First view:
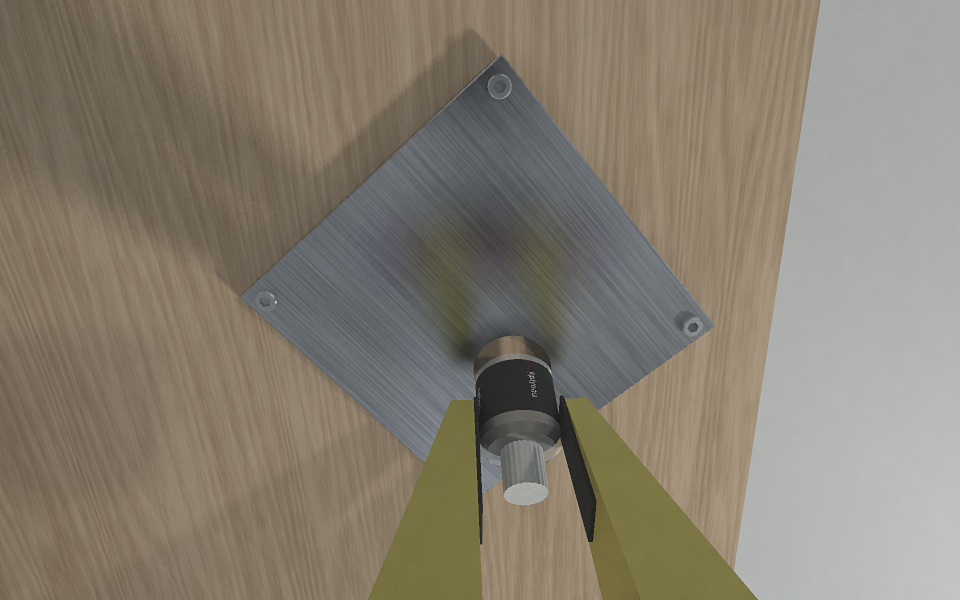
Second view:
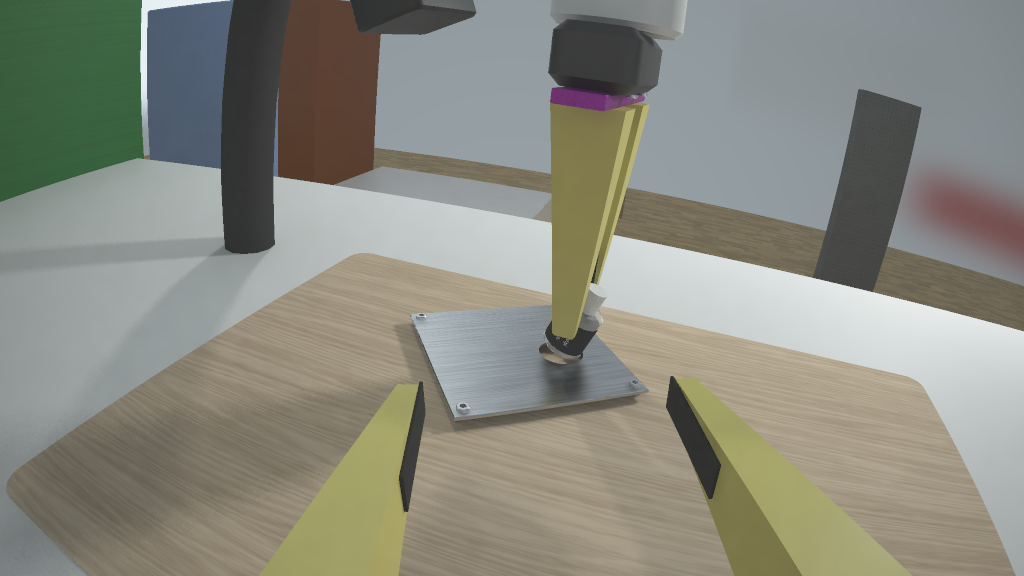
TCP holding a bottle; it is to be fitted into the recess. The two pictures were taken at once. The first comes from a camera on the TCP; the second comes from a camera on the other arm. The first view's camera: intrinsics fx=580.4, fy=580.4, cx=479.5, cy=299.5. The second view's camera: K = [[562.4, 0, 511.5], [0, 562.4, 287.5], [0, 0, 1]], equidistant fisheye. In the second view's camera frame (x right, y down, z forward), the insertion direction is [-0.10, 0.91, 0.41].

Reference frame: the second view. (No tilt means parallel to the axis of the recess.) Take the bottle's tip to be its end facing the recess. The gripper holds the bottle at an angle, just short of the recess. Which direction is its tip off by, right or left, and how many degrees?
Left, 21 degrees
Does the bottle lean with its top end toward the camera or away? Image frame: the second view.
toward
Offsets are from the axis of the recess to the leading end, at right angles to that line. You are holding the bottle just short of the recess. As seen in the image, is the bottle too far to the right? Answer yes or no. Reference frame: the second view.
No
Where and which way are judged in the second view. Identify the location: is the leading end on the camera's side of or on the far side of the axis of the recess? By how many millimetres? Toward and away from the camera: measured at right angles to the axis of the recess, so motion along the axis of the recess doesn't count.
0.1 mm to the far side
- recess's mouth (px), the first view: (512, 371)
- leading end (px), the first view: (513, 374)
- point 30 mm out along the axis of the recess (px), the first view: (521, 427)
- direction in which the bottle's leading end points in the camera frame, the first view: [-0.04, -0.68, 0.73]
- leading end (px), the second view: (560, 346)
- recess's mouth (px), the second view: (561, 352)
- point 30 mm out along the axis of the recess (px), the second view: (569, 301)
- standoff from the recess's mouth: 3.5 mm
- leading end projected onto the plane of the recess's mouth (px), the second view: (559, 351)
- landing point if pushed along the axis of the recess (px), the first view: (512, 368)
